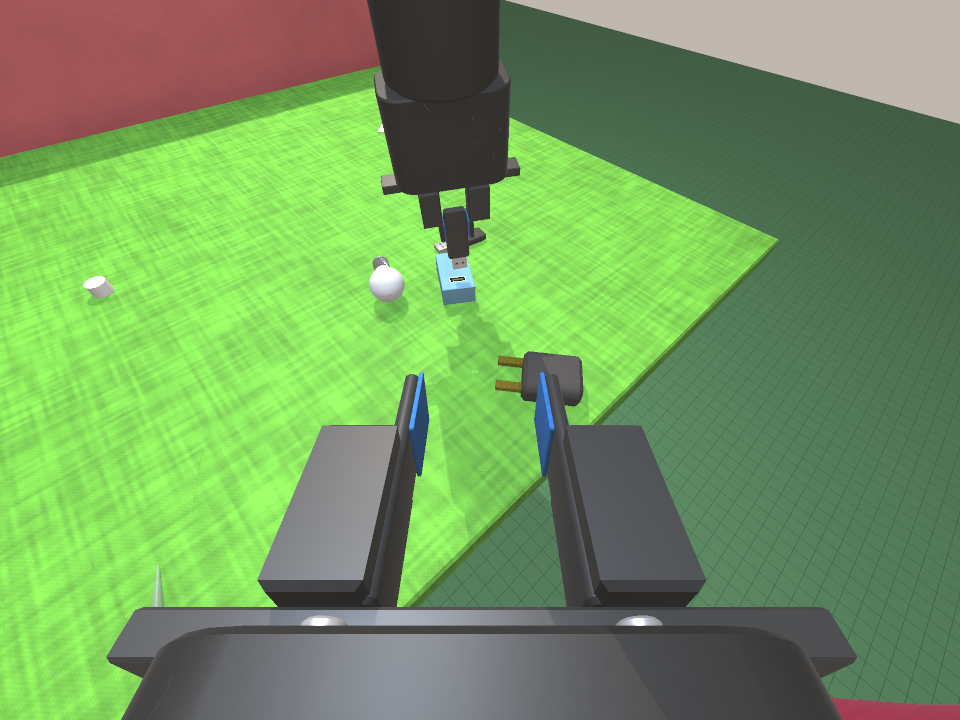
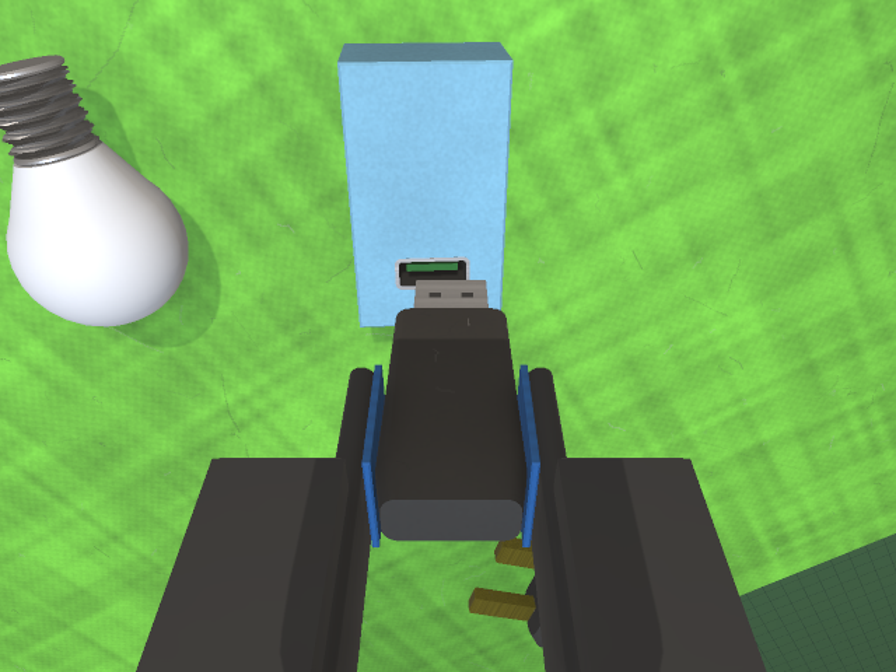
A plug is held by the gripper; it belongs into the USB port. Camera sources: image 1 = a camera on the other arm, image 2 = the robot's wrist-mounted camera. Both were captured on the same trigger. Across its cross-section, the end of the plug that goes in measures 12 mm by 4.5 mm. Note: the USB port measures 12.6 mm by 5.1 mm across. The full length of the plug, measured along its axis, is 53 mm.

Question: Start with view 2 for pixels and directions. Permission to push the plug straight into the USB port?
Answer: No. Swing the plug's back end 4 deg right, pivoting on its tip. Move the plug 0.0029 m left and 0.0020 m farther from the camera. Then push it straight in.
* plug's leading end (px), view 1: (460, 267)
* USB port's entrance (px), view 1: (457, 279)
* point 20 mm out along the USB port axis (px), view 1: (456, 260)
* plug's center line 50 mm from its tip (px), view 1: (454, 212)
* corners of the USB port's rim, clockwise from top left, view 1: (449, 278), (464, 276), (465, 280), (450, 282)
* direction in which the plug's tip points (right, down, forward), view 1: [0.04, 0.60, 0.80]
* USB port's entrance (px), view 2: (432, 273)
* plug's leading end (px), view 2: (451, 290)
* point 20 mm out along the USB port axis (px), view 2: (438, 329)
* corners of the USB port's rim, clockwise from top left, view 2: (398, 262), (466, 260), (465, 284), (399, 286)
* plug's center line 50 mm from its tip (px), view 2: (451, 502)
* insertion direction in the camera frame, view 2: [-0.07, -0.54, 0.84]
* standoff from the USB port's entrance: 0.0110 m
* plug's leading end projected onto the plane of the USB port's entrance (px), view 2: (447, 262)
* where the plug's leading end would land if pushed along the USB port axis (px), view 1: (460, 277)

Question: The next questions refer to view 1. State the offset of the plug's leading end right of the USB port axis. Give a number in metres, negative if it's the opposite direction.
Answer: +0.0024

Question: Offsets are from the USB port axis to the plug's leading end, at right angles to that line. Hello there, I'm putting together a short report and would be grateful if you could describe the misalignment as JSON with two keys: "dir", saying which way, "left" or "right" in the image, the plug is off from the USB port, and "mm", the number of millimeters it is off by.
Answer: {"dir": "right", "mm": 2.4}
